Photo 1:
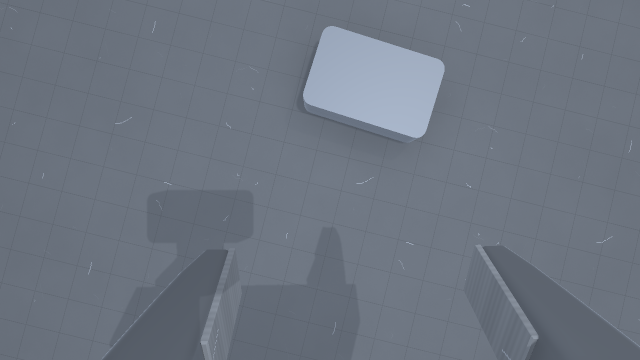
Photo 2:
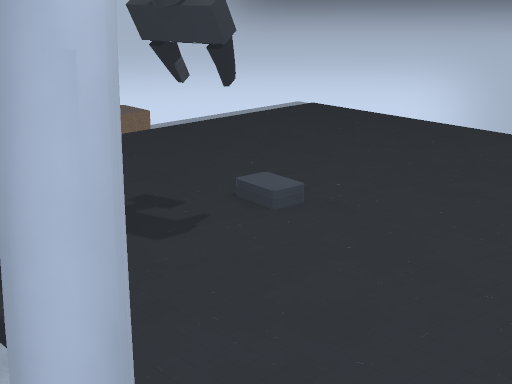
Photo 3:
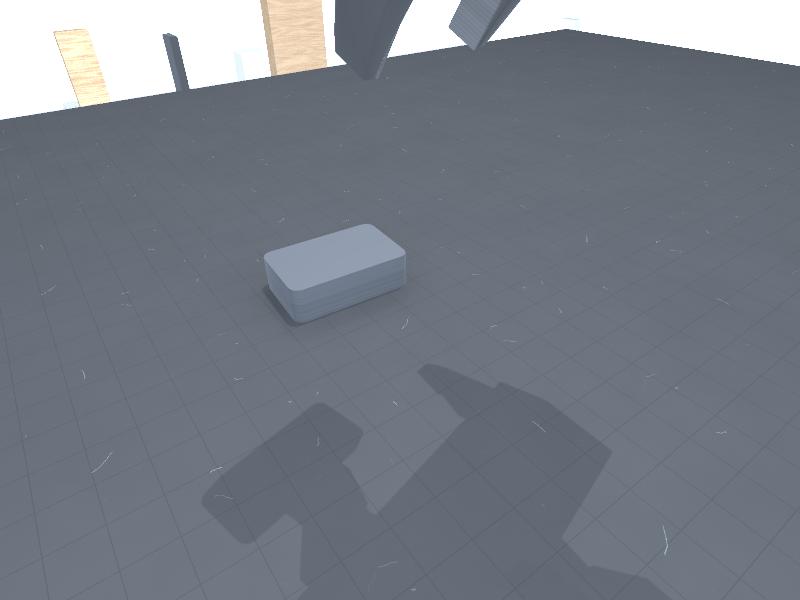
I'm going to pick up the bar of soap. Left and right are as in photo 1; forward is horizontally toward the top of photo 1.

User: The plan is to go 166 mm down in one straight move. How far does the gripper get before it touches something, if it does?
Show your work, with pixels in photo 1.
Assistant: Path of the gripper's tip: (354, 269) to (329, 218)
Height above the table: 163 mm to -3 mm
After 160 mm, a finger hits the table at (286, 228).
Answer: About 160 mm
